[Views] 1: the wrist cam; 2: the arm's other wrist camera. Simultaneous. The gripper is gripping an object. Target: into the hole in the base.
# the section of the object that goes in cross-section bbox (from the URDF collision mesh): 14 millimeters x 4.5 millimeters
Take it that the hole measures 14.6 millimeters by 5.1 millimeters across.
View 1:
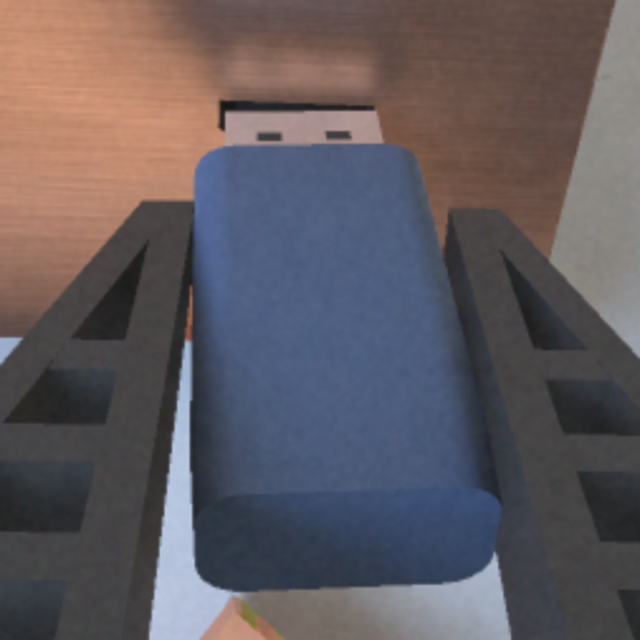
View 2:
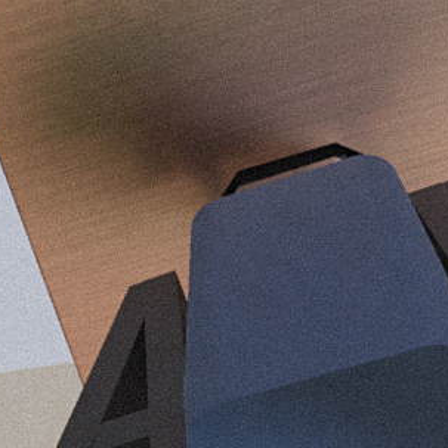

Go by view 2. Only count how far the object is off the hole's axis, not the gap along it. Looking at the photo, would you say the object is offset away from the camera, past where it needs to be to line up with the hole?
Yes
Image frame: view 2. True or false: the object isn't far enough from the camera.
False
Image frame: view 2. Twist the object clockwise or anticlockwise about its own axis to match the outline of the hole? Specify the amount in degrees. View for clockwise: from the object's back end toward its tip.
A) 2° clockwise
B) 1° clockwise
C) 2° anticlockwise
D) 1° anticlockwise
A
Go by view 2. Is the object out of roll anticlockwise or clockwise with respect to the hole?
Anticlockwise
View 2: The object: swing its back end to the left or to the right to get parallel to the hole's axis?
Right
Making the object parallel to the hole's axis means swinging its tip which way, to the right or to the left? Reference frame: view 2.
Left
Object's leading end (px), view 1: (300, 130)
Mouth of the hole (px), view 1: (295, 125)
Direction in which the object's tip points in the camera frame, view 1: [-0.07, -0.59, 0.81]
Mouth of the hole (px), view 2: (293, 179)
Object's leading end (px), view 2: (293, 191)
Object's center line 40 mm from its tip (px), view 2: (336, 400)
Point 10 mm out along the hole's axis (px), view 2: (304, 214)
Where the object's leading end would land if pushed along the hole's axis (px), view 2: (291, 186)
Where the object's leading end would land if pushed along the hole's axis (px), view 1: (299, 120)
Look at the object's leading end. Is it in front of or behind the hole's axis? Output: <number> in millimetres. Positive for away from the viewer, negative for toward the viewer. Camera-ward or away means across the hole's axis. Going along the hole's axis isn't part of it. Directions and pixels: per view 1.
-0.6
